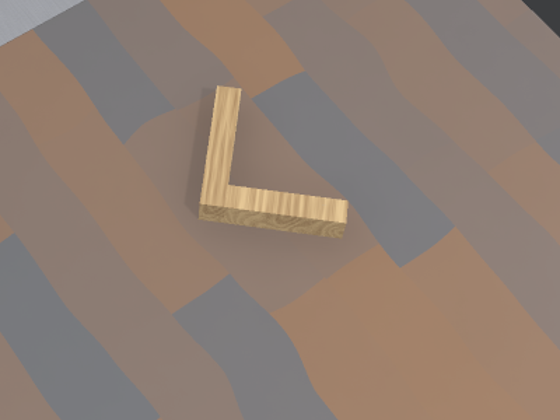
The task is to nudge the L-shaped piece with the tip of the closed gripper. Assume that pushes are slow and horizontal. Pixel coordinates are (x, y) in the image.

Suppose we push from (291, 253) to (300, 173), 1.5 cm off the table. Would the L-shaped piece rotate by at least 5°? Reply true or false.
true
